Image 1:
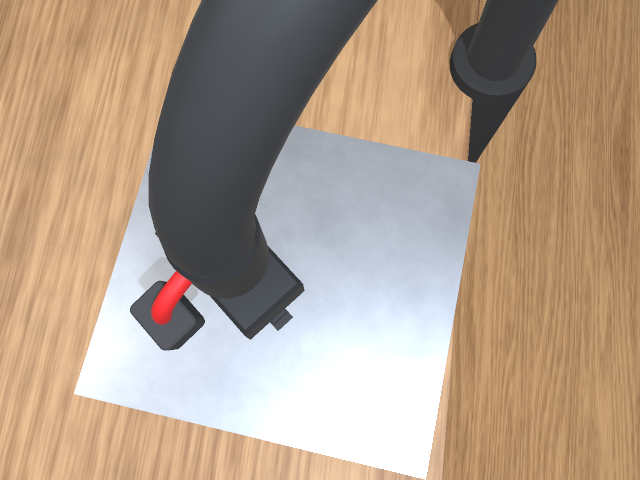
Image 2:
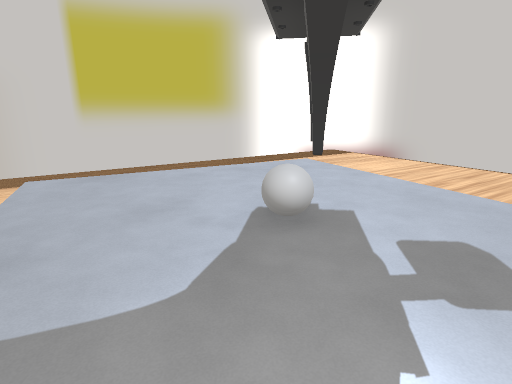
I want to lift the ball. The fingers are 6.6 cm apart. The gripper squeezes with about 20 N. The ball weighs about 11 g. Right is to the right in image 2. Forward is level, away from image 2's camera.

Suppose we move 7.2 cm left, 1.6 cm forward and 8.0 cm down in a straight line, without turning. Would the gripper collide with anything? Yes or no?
Yes
